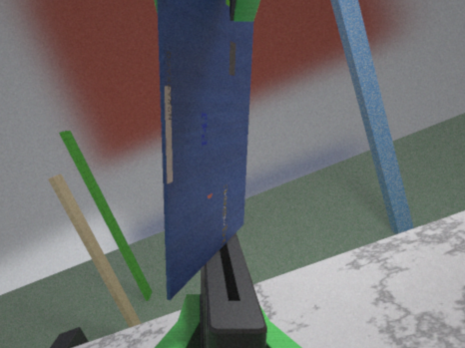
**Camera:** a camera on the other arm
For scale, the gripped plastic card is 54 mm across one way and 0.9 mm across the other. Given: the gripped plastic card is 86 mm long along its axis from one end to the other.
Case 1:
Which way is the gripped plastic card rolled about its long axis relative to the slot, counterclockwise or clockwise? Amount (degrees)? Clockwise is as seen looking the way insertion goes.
Clockwise, 24°
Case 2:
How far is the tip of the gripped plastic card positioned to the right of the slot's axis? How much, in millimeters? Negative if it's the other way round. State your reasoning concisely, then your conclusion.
Tip at [214, 253], slot at [223, 249]
Gap along the axis ≈ 0.1 mm
Pushed straight in, it lands at [214, 254]
Its miss has a component of 9.4 px left
Scale that way ≈ 3.59 px/mm
Offset = 9.4 / 3.59 = 2.6 mm
Final answer: -2.6
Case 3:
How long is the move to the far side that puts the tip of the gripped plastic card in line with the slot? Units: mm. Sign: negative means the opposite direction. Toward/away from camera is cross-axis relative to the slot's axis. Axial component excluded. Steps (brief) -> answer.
Tip at [214, 253], slot at [223, 249]
Gap along the axis ≈ 0.1 mm
Pushed straight in, it lands at [214, 254]
Its miss has a component of 4.6 px to the near side
Scale that way ≈ 1.4 px/mm
Offset = 4.6 / 1.4 = 3.3 mm
Final answer: 3.3
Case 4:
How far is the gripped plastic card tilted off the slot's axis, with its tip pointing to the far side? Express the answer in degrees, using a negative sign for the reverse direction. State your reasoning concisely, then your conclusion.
If it were straight, the gripped plastic card would be seen about 67° from end-on
It's seen about 67° from end-on
Its back end leans 67 - 67 = 0°
Final answer: 0
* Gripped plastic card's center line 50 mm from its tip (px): [218, 50]
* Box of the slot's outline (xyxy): [214, 219, 240, 301]
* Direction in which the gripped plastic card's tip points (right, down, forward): [0.00, 0.94, 0.35]
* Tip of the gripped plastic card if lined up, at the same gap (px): [223, 249]
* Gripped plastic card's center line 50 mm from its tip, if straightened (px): [218, 50]
